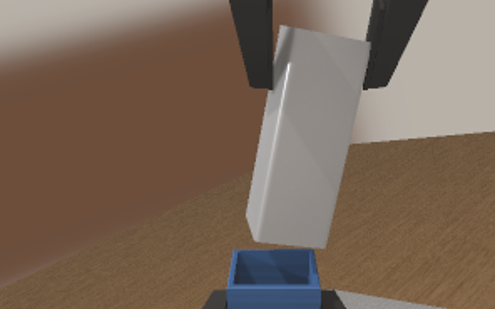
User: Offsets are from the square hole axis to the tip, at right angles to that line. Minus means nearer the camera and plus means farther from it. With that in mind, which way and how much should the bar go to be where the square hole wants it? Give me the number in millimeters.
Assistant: -1.7 mm
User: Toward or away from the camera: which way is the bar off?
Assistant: Away from the camera
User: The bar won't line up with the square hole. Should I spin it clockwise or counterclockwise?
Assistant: Spin it 10.2° clockwise.
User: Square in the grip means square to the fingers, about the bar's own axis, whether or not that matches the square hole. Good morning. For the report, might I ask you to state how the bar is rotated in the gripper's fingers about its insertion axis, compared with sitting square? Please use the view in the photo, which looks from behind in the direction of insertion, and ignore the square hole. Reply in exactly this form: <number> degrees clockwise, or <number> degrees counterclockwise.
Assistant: 10.2 degrees counterclockwise
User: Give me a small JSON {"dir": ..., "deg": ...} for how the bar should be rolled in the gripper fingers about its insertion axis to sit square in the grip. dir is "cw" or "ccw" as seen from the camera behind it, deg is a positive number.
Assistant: {"dir": "cw", "deg": 10.2}
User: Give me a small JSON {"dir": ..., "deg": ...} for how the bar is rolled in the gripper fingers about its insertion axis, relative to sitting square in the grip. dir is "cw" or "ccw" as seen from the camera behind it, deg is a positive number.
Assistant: {"dir": "ccw", "deg": 10.2}
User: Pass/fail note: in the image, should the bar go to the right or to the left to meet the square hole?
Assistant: To the left
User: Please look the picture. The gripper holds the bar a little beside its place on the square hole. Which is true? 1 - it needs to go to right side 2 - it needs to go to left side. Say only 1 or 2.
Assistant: 2
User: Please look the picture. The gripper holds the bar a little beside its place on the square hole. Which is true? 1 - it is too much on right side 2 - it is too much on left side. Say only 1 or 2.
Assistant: 1
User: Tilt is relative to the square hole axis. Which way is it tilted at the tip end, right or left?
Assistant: left
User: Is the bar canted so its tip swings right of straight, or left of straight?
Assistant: Left
